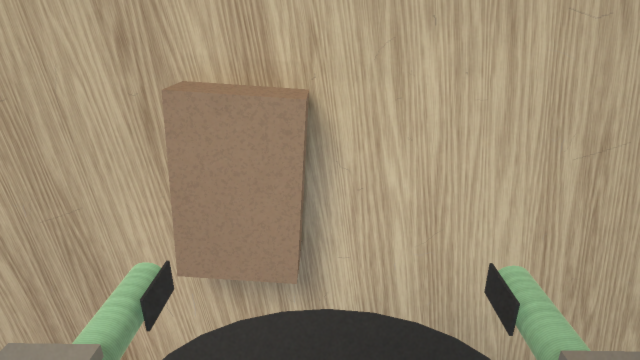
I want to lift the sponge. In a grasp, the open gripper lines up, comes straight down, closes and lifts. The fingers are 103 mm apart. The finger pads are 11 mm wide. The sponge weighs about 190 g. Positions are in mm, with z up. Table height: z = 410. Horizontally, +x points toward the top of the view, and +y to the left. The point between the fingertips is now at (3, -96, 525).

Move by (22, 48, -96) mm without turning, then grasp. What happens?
It's held firmly, and lifts cleanly.

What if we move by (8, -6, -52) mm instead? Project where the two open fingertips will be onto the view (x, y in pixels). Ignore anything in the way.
(227, 190) and (460, 191)
